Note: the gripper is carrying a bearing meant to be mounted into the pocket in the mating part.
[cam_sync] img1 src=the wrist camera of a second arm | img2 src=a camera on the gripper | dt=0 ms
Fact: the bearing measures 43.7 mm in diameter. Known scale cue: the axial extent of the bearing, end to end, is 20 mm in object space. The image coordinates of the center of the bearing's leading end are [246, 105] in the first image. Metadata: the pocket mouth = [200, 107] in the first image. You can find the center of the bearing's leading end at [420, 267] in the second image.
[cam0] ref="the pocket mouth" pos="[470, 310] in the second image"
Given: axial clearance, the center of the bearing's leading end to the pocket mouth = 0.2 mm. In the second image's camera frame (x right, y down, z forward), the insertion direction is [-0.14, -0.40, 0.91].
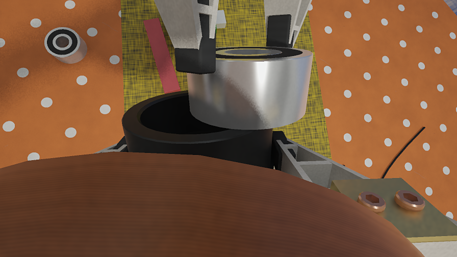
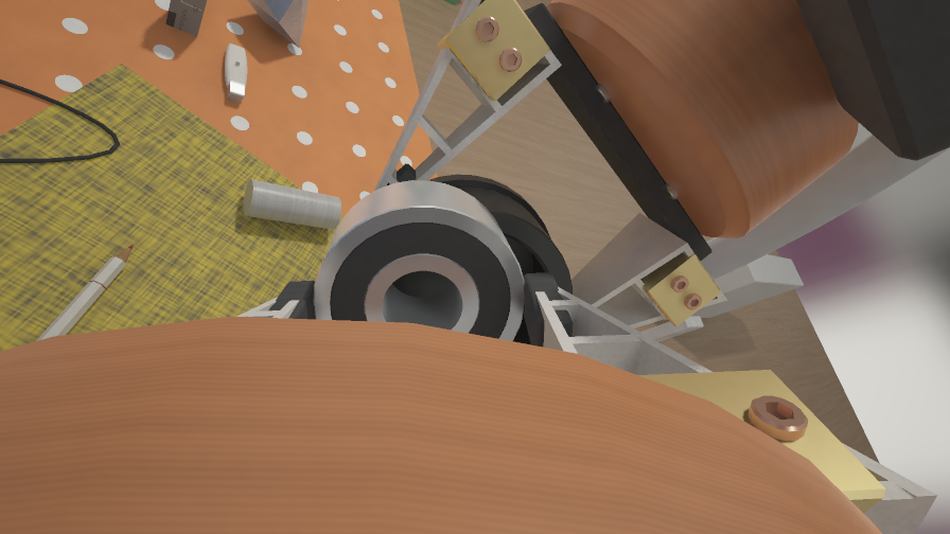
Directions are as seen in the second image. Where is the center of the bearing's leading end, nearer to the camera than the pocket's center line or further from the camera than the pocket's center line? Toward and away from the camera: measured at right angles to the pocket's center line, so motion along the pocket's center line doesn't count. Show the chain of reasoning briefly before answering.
The second image: leading end at [420, 267], pocket at [470, 310]
The first image: leading end at [246, 105], pocket at [200, 107]
Let g be the gap along the axis, d the offset away from the second image's camera, and s the offset to the right in the second image
s ≈ -10.6 mm
In the second image it looks -13.2 mm out along the axis: 0.51 g + 0.86 d + 0.07 s = -13.2
In the first image it looks -0.3 mm out along the axis: 0.94 g + 0.22 d - 0.25 s = -0.3
Solving: g = 0.3 mm, d = -14.7 mm
Answer: Nearer
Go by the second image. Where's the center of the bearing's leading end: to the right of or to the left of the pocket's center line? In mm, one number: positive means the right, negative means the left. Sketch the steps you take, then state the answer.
Leading end at [420, 267], pocket at [470, 310]
Gap along the axis ≈ 0.2 mm
Pushed straight in, it lands at [420, 267]
Its miss has a component of 42.0 px to the left
Scale that way ≈ 3.94 px/mm
Offset = 42.0 / 3.94 = 10.7 mm
Answer: -10.7
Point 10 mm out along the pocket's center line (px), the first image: [198, 82]
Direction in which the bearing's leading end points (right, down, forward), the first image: [0.01, 0.91, 0.41]
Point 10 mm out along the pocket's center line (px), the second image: [475, 331]
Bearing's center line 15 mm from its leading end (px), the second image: [422, 295]
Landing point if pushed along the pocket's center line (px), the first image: [246, 106]
